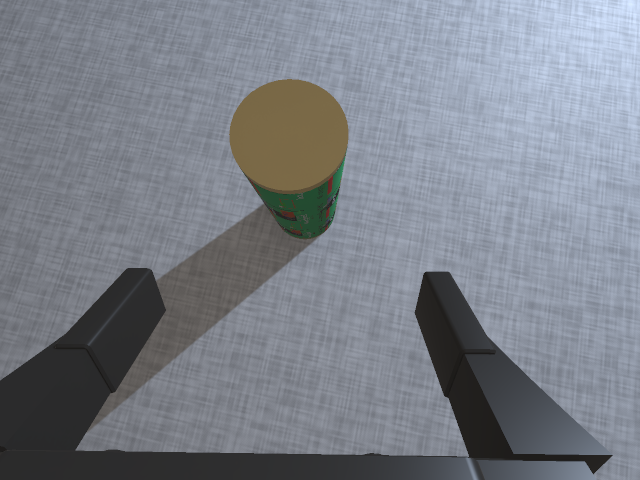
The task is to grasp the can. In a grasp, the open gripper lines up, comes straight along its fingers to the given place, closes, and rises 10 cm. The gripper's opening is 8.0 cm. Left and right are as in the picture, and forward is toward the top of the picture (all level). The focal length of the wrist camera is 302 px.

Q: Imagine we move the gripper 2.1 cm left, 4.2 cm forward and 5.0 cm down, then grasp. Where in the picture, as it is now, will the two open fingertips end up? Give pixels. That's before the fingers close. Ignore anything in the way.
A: (178, 203) and (339, 204)

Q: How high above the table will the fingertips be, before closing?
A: 11.4 cm

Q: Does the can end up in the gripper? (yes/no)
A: no

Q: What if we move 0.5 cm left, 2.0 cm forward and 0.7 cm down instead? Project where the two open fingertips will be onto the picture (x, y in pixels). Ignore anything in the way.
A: (160, 231) and (394, 234)

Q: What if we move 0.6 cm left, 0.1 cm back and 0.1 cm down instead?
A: (142, 294) and (398, 297)
